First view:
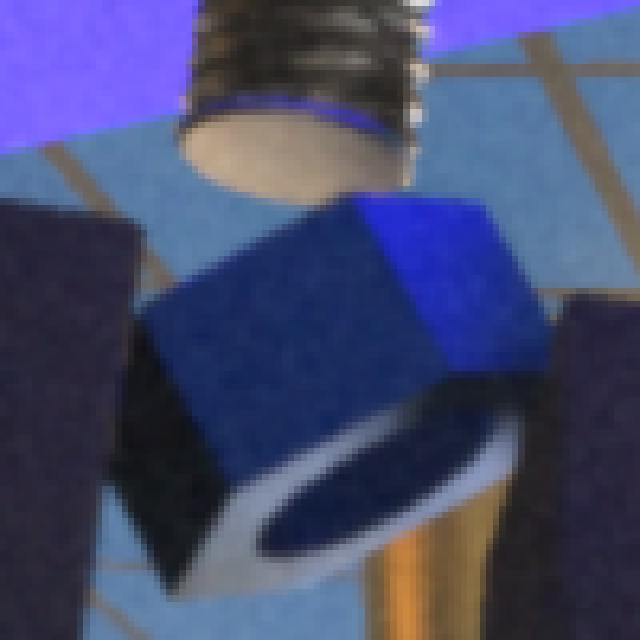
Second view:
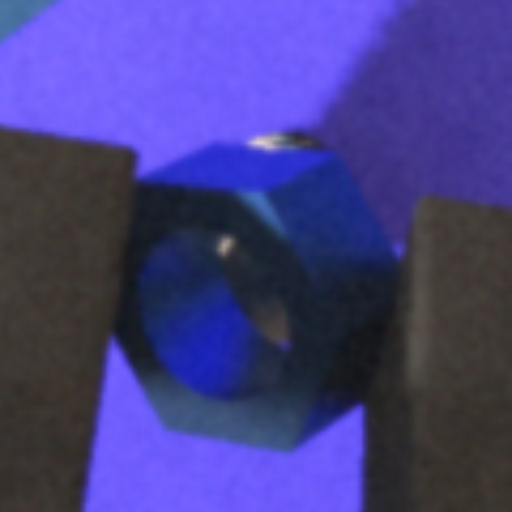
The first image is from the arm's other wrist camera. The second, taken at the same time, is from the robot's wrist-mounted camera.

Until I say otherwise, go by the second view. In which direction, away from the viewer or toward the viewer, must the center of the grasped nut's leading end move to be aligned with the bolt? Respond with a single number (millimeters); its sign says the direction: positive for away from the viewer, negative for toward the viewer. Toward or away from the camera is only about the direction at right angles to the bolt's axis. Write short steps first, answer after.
The second view: leading end at (291, 269), bolt at (287, 279)
The first view: leading end at (277, 307), bolt at (293, 161)
Let g be the gap along the axis, d the offset away from the second view's camera, and s the offset to the right in the second view
s ≈ 0.2 mm
In the second view it looks -0.5 mm out along the axis: 0.39 g + 0.92 d = -0.5
In the first view it looks 4.7 mm out along the axis: 0.92 g - 0.38 d + 0.06 s = 4.7
Solving: g = 4.1 mm, d = -2.3 mm
Answer: 2.3

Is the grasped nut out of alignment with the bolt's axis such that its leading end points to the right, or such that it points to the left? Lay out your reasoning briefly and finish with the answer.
Leading end at (291, 269)
10 mm back along its center line: (170, 339)
If it were straight, that would be at (295, 356)
The difference has a component of 125.0 px to the left
At about 21.98 px/mm, that's 125.0 / 21.98 = 5.7 mm
Its tail end leans asin(5.7 / 10) = 35° that way, so its leading end points to the right
Answer: Right

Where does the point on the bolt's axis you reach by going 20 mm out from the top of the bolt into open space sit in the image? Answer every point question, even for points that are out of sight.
(295, 464)

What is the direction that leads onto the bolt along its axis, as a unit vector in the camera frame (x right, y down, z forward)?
[0.01, -0.29, 0.96]

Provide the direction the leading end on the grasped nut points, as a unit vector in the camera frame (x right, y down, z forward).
[0.58, -0.24, 0.78]

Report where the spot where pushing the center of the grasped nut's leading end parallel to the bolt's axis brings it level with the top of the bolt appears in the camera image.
(290, 238)

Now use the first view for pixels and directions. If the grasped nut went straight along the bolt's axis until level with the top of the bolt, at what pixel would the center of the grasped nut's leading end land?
(294, 188)

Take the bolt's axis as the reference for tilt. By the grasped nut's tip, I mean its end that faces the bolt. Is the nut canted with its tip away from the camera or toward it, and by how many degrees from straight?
Tip away from the camera, 5°

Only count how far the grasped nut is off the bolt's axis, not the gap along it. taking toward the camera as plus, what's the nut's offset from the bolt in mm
-2.3 mm
